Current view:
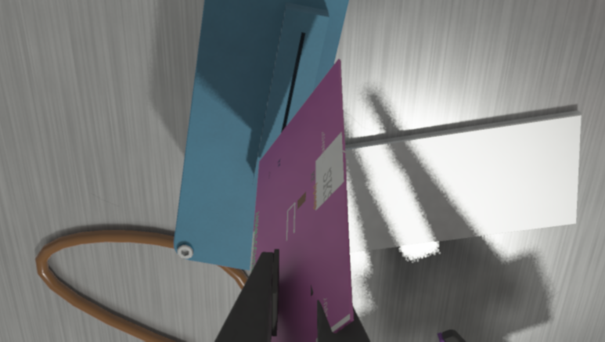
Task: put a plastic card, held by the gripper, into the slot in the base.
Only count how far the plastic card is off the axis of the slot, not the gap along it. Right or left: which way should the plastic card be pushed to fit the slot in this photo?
It should be pushed to the left.
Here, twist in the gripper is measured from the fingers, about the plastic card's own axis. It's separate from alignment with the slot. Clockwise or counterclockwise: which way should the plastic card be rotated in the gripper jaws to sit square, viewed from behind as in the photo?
Counterclockwise
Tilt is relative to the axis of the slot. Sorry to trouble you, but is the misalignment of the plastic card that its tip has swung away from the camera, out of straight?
No
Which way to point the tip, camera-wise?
Away from the camera.
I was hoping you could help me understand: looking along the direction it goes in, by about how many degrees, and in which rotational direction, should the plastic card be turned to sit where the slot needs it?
18° counterclockwise
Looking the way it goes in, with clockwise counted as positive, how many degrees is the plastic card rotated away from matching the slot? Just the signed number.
+18
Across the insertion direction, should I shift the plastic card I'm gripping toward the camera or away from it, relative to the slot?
I should shift it away from the camera.
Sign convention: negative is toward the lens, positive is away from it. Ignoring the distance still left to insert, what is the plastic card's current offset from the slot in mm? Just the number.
-1.7
